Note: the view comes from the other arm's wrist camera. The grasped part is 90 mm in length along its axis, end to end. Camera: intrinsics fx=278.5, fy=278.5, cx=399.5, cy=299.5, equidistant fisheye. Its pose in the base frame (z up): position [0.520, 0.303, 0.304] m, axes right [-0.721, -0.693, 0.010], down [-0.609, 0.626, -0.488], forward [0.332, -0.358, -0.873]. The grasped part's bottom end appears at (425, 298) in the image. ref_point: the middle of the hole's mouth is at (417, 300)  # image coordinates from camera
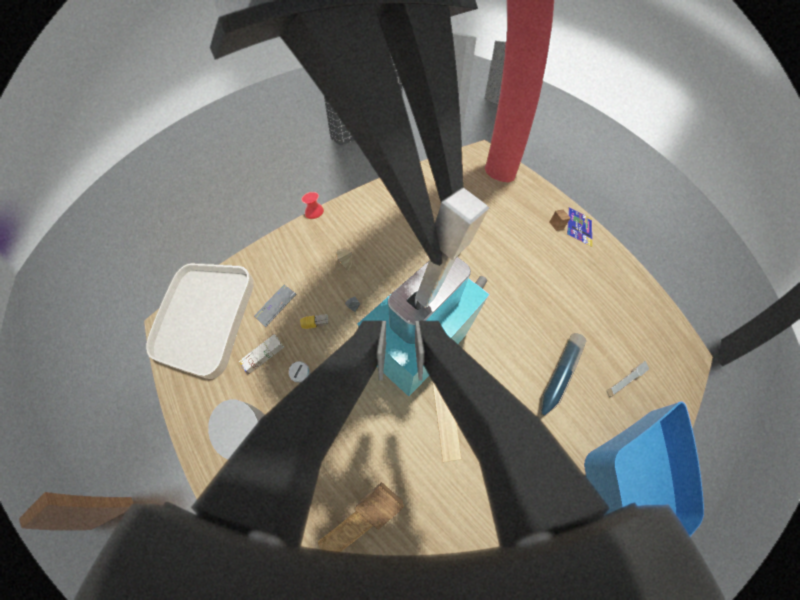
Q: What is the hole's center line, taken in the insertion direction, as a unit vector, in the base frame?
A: [0.00, 0.00, -1.00]

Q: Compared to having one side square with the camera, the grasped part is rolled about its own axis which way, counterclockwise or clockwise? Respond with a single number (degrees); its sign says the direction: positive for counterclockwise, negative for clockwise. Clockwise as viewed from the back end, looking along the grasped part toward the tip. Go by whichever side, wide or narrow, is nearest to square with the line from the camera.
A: -20

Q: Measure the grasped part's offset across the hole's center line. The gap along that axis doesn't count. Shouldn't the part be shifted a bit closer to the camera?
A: No

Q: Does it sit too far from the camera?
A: No.

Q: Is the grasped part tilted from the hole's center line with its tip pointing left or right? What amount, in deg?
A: Left, 6°

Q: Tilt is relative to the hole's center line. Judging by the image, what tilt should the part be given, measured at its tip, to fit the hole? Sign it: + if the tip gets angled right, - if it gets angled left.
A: 6°

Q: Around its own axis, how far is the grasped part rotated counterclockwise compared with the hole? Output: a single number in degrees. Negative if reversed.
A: 0

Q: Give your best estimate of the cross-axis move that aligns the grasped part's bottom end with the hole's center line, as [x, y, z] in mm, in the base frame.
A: [6.0, 0.2, 0.0]

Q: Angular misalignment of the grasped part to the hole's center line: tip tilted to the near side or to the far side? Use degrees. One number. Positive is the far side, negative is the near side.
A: 4

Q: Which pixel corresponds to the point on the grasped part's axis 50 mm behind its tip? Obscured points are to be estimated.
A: (443, 257)

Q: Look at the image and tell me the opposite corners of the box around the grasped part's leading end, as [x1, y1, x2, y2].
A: [414, 288, 435, 308]

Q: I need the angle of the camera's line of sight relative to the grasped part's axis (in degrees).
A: 27°

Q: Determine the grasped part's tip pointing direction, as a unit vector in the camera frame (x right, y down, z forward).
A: [-0.11, 0.41, 0.91]

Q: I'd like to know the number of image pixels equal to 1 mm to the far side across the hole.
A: 1.2

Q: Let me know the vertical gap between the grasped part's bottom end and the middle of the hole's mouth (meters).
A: 0.010 m

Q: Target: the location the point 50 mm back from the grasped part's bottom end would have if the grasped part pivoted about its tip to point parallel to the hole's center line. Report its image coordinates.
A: (433, 250)

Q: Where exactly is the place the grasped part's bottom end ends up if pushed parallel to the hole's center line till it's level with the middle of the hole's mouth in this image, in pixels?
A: (423, 305)

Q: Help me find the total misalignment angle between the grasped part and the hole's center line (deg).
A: 7°
